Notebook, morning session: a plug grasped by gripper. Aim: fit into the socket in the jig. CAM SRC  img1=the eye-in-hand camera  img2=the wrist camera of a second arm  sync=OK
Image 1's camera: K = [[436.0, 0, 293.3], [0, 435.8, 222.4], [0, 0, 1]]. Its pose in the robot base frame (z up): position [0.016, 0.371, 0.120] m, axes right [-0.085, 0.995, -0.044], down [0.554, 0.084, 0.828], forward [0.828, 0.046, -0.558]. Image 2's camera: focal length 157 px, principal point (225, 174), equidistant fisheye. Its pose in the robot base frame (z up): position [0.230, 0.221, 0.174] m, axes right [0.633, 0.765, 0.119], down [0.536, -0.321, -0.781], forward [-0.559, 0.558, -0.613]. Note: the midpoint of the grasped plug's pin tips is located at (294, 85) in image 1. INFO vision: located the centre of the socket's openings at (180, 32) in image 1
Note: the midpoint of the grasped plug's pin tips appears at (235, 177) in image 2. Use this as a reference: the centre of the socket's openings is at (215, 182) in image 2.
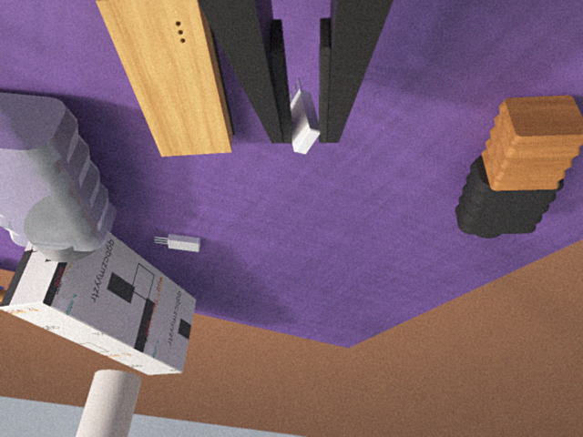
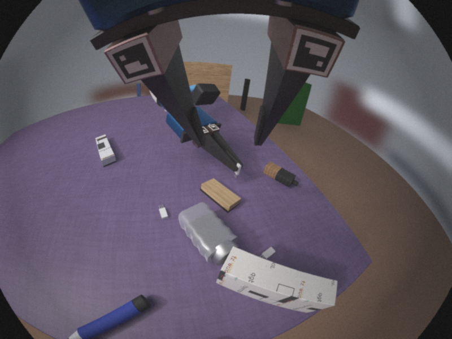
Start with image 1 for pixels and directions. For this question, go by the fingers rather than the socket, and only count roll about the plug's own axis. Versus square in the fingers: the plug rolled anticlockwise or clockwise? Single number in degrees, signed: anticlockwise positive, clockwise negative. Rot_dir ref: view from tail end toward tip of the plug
-29
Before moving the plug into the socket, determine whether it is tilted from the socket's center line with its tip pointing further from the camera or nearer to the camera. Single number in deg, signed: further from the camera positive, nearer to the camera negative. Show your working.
Tip at (294, 85)
20 mm back along its center line: (305, 133)
If it were straight, that would be at (297, 134)
The difference has a component of 1.2 px nearer to the camera
At about 2.78 px/mm, that's 1.2 / 2.78 = 0.4 mm
Its tail end leans asin(0.4 / 20) = 1° that way, so its tip points further from the camera
=> 1
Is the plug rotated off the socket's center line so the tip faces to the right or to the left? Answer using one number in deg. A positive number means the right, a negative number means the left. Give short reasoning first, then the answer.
Tip at (294, 85)
20 mm back along its center line: (305, 133)
If it were straight, that would be at (297, 134)
The difference has a component of 7.8 px to the right
At about 3.7 px/mm, that's 7.8 / 3.7 = 2.1 mm
Its tail end leans asin(2.1 / 20) = 6° that way, so its tip points to the left
=> -6
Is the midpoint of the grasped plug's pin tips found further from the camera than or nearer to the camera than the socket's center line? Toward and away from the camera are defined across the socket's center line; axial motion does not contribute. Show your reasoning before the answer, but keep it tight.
Image 1: tip at (294, 85), socket at (180, 32)
Image 2: tip at (235, 177), socket at (215, 182)
Let g be the gap along the axis, d the offset away from image 1's camera, and s the offset to the right in image 1
s ≈ 32.5 mm
In image 1 it looks 5.4 mm out along the axis: 0.55 g + 0.81 d - 0.18 s = 5.4
In image 2 it looks 15.0 mm out along the axis: 0.79 g - 0.46 d + 0.4 s = 15.0
Solving: g = 7.6 mm, d = 8.7 mm
=> further
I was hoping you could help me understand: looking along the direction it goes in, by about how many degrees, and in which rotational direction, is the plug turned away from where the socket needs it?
29° clockwise
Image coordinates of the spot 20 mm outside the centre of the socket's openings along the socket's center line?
(172, 78)
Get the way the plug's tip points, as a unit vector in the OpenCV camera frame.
[-0.15, -0.81, 0.56]
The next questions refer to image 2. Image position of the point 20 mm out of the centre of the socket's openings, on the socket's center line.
(217, 172)
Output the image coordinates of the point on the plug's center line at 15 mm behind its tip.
(237, 169)
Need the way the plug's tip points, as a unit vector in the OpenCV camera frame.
[-0.25, 0.84, 0.48]
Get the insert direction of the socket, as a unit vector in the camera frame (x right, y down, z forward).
[-0.18, 0.81, 0.55]
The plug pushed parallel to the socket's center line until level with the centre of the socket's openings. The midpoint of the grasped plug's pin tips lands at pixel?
(234, 180)
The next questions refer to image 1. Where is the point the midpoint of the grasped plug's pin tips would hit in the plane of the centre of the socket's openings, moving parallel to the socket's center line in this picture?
(292, 69)
